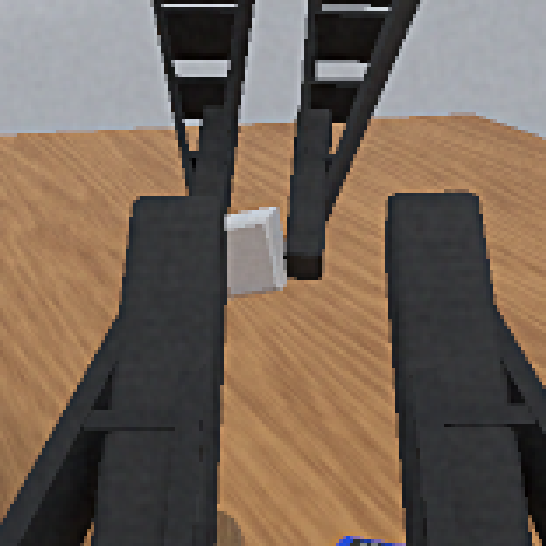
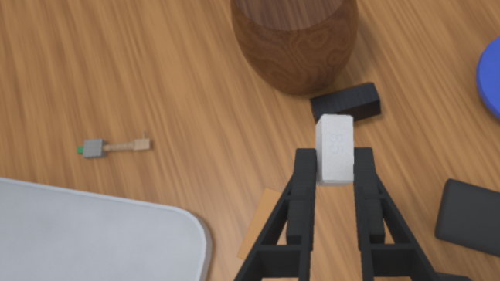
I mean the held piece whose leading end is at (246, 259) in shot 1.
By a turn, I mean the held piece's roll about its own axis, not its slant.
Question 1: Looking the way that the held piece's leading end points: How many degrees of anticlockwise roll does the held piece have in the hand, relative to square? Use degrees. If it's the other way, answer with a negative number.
-11.7

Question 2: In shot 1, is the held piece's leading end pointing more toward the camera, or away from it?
toward

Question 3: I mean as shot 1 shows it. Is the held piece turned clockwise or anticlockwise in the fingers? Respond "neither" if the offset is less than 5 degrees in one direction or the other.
anticlockwise
